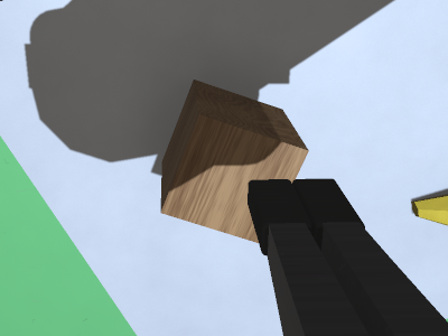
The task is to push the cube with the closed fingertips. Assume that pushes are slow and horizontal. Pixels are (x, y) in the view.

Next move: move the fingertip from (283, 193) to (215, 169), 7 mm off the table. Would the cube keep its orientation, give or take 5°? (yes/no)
no
